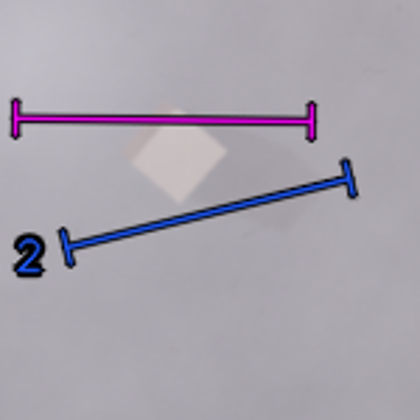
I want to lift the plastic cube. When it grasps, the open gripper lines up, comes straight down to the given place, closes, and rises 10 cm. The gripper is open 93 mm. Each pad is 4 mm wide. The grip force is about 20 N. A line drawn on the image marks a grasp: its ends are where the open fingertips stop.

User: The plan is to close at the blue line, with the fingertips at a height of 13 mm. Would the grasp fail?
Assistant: Yes
